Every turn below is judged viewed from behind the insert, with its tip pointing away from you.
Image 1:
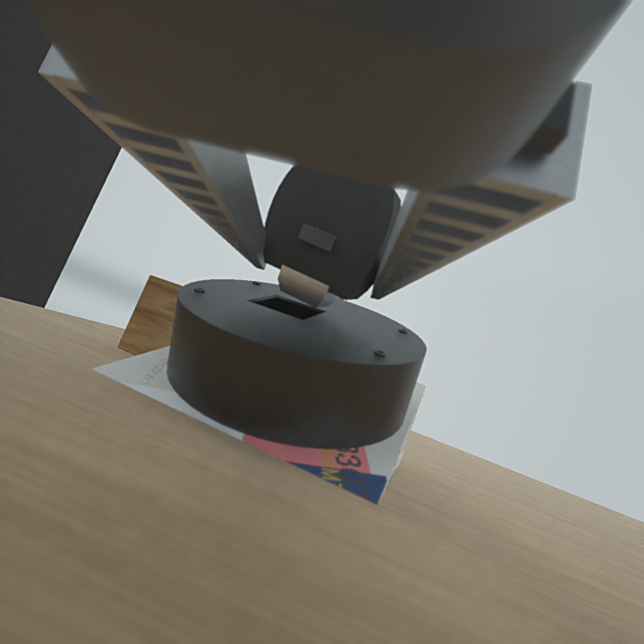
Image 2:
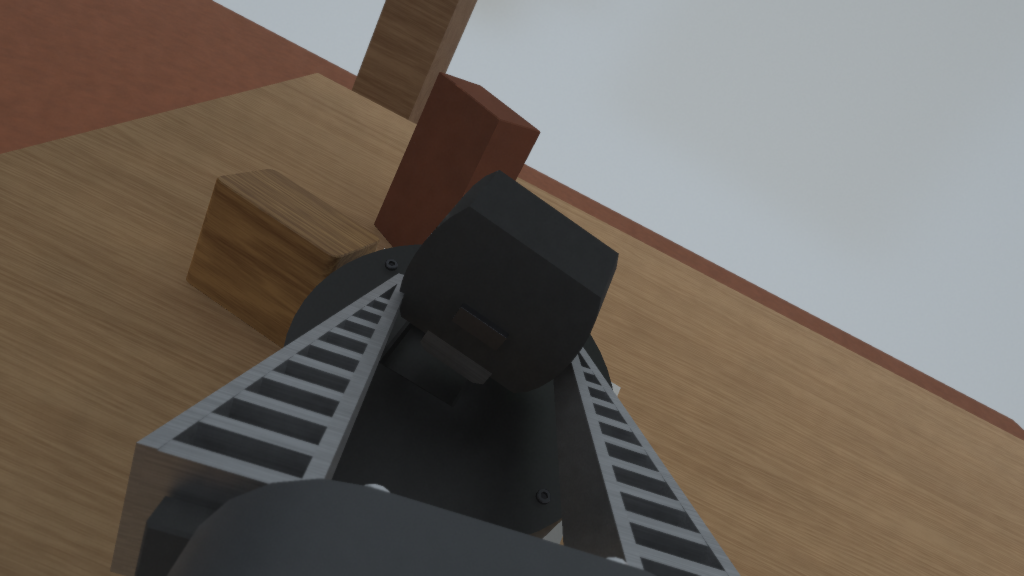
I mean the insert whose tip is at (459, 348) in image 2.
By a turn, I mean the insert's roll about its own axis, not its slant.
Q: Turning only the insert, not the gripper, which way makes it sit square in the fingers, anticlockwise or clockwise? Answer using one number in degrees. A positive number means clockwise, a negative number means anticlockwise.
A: -13.0
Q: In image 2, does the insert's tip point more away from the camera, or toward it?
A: away
